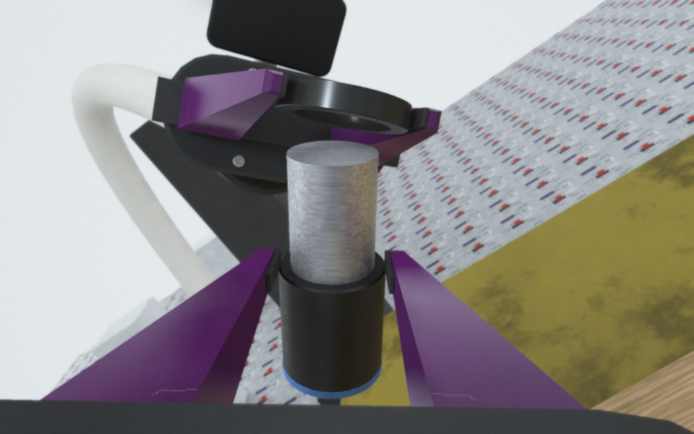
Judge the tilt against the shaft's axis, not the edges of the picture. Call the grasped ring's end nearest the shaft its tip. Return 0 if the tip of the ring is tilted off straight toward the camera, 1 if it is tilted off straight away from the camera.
0

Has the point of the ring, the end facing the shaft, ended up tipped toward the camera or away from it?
Toward the camera

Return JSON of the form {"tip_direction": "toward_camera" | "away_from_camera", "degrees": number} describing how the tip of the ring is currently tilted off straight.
{"tip_direction": "toward_camera", "degrees": 19}

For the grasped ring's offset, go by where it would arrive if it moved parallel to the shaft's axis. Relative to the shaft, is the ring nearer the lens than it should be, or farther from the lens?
Farther

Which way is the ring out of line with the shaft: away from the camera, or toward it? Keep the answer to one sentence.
It is out of line away from the camera.

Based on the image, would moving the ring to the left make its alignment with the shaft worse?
No

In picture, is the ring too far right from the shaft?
Yes

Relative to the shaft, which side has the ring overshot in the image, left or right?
Right

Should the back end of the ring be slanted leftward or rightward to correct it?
It should be slanted leftward.
